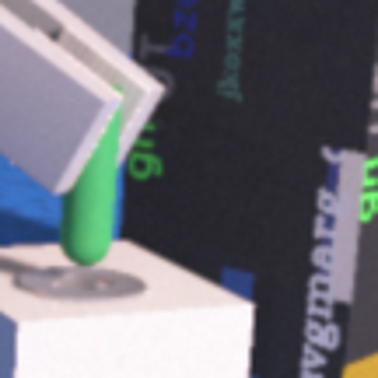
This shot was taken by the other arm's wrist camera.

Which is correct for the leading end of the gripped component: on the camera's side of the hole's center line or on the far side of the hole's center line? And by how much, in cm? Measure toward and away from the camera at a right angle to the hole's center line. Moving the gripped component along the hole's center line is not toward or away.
Unclear from this view: probably between 0.90 cm to the camera's side and 0.30 cm to the far side. A closer look or another angle would help.
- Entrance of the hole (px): (82, 281)
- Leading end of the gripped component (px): (83, 265)
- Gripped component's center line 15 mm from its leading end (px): (88, 191)
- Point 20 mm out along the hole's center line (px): (88, 182)
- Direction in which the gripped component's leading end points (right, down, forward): [-0.06, 0.96, 0.27]
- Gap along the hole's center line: 0.33 cm
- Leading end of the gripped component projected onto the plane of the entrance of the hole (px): (82, 281)
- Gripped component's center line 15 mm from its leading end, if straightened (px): (88, 191)
